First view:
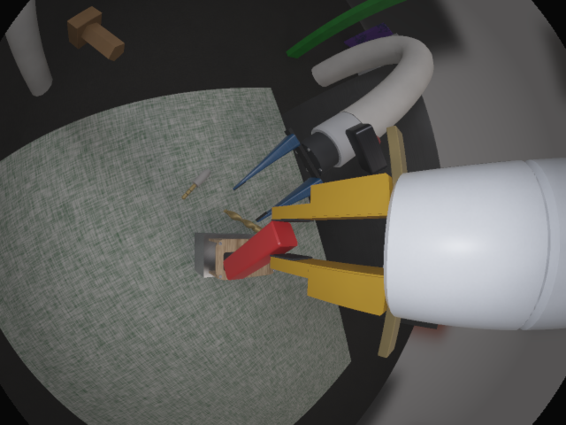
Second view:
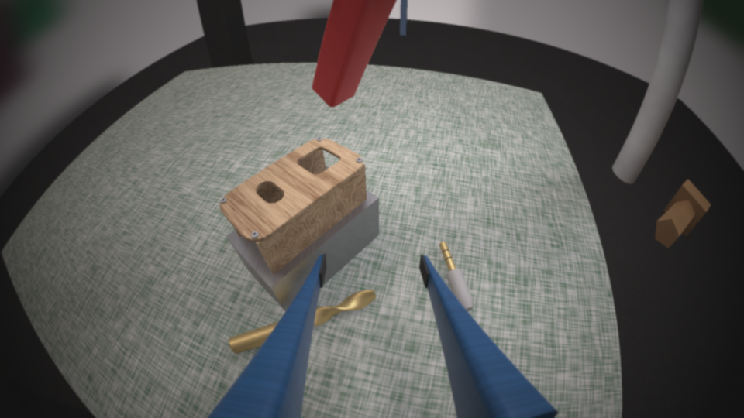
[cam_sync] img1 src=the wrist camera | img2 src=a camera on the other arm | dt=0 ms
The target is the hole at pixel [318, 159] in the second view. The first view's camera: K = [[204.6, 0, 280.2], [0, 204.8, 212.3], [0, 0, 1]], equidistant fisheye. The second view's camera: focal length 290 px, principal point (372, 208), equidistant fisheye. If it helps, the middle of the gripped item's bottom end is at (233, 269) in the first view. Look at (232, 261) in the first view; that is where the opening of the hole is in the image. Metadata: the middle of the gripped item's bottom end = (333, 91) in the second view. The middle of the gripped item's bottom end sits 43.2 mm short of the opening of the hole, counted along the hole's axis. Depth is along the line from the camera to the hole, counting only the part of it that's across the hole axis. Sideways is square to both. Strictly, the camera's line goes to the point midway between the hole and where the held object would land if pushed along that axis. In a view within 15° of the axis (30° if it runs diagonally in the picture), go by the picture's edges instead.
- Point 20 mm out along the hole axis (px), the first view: (239, 264)
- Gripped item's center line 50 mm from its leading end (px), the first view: (260, 250)
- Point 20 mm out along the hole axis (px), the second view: (314, 135)
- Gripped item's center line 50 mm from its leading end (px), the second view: (352, 32)
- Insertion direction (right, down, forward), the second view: [0.02, 0.68, 0.74]
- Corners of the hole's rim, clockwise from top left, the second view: (294, 161), (320, 145), (342, 157), (316, 175)
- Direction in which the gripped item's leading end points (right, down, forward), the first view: [-0.63, 0.52, 0.57]
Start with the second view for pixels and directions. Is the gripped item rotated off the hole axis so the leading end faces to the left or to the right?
Left
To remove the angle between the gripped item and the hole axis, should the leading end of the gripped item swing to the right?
Yes
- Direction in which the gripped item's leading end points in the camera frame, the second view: [-0.30, 0.30, 0.90]
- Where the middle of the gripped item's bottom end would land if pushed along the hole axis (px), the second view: (338, 146)
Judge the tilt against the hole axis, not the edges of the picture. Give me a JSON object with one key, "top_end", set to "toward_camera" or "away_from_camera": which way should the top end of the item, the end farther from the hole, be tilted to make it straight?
{"top_end": "away_from_camera"}
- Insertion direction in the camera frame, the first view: [-0.64, 0.04, 0.77]
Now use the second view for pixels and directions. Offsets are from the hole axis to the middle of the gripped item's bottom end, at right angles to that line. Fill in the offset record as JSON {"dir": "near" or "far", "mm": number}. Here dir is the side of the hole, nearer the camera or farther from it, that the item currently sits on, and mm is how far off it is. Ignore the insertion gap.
{"dir": "far", "mm": 12.7}
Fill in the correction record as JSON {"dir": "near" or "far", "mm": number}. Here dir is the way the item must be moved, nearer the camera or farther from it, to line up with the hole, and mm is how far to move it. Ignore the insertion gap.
{"dir": "near", "mm": 12.7}
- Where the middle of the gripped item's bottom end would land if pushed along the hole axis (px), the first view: (217, 262)
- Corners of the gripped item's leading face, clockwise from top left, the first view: (223, 261), (238, 261), (243, 277), (227, 279)
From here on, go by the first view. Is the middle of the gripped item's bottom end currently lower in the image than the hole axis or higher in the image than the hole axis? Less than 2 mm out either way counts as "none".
Lower
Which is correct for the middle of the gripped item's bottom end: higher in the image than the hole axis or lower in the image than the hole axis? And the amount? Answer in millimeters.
Lower, 8.5 mm
